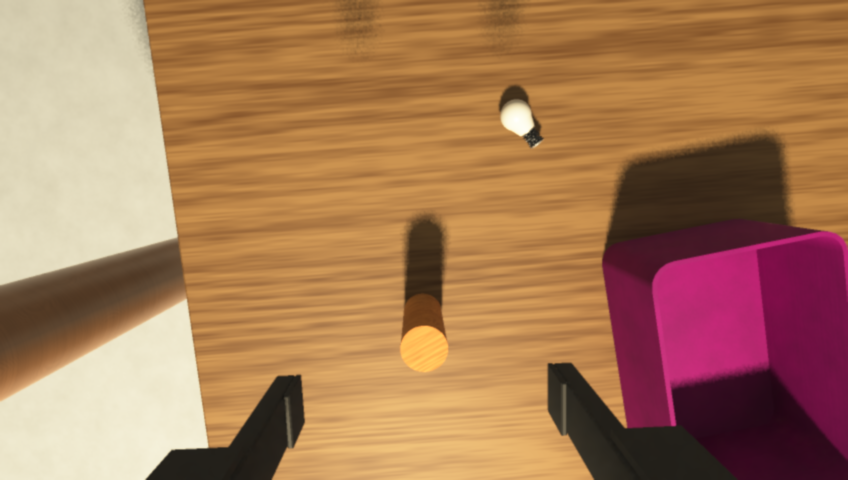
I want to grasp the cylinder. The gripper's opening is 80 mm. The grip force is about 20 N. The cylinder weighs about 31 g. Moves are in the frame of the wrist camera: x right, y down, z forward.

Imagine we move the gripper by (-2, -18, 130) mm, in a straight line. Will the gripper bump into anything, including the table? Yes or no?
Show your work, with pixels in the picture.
Path of the gripper's tip: (425, 392) to (421, 294)
Height above the table: 210 mm to 79 mm
Nothing is in the way.
Answer: No

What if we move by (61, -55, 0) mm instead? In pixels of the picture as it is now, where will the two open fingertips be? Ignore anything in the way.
(488, 229) and (731, 219)

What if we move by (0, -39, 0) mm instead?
(303, 280) and (547, 269)

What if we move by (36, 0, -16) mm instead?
(411, 415) and (680, 403)

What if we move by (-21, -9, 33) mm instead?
(271, 348) and (473, 339)
